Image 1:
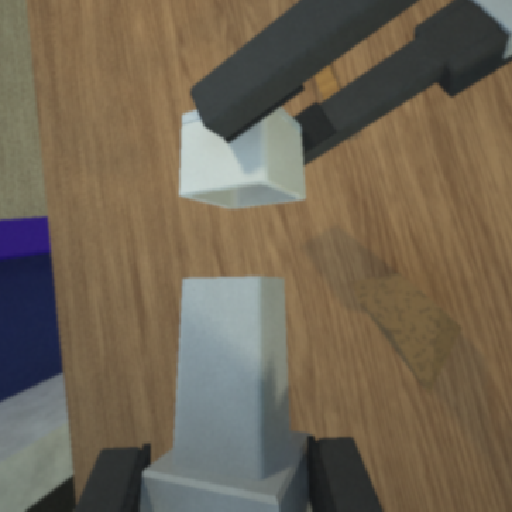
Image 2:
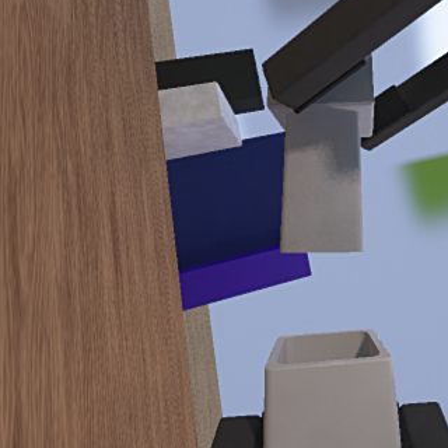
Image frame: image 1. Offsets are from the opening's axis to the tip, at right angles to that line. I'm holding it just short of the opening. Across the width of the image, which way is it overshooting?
To the left.
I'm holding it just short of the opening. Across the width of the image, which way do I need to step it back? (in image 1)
To the right.
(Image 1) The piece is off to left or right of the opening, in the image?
Left
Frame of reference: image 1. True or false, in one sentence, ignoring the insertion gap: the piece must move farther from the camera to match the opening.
False, it must not move farther from the camera.
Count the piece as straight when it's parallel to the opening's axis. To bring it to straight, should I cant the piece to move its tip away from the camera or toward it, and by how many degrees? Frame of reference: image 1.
Tip toward the camera, 3°
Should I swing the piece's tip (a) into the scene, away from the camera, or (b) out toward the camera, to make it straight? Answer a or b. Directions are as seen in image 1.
b
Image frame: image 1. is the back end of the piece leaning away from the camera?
no
